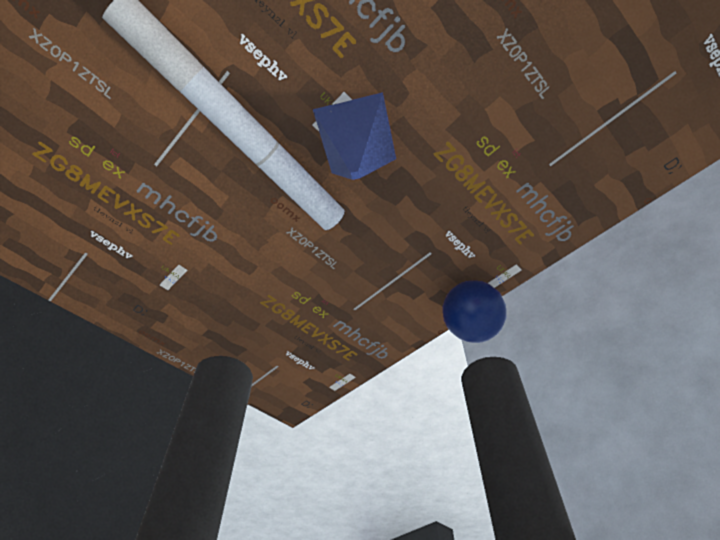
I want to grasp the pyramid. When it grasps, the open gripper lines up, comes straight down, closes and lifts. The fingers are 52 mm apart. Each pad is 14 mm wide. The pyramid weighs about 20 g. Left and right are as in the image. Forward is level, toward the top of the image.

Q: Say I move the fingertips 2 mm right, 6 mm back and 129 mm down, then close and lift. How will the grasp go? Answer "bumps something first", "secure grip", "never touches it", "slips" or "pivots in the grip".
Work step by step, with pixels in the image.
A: Open fingertips: [306, 165] and [415, 166]
Their height above the table: 30 mm
Way in: clear.
The fingers overlap it by 17 mm from their tips.
Width at the pads: 15 mm
Once gripped, the pads press on it about 25° from head-on.
Weight: about 20 g
Center of mass: [355, 144], 2 mm horizontally from the middle of where it's gripped
The pads can hold that.
Answer: secure grip

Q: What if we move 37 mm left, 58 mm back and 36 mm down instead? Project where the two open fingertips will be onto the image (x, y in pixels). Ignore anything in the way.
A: [197, 396] and [330, 396]

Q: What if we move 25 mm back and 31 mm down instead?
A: [280, 348] and [434, 349]

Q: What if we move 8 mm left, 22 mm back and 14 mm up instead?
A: [222, 471] and [425, 471]

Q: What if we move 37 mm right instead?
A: [401, 372] and [608, 373]
